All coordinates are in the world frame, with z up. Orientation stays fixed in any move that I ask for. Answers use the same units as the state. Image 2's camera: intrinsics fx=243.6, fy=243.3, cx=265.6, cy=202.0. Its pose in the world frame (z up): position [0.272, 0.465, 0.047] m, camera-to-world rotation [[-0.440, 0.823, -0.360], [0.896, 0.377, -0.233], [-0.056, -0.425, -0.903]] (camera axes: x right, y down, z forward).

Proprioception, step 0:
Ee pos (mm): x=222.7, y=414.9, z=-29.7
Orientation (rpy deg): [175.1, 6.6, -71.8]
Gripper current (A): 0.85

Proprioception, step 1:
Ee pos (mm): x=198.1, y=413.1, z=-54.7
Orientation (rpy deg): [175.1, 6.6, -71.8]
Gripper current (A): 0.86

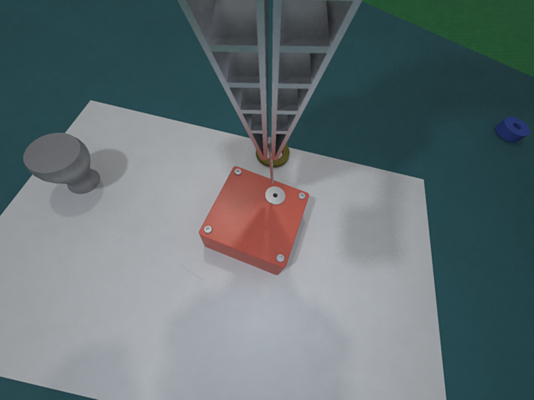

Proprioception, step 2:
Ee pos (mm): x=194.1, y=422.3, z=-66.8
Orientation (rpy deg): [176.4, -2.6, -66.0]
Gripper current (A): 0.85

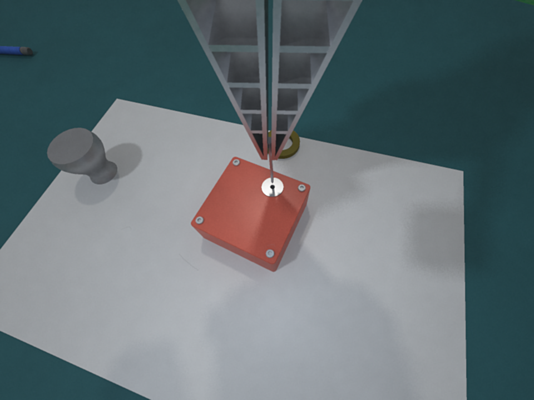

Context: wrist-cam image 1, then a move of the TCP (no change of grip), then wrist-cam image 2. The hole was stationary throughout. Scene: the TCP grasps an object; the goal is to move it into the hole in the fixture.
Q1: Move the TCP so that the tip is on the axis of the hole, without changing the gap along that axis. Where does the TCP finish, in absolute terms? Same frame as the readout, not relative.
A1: x=194.6, y=422.4, z=-66.8
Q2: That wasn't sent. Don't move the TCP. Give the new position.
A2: x=194.1, y=422.3, z=-66.8
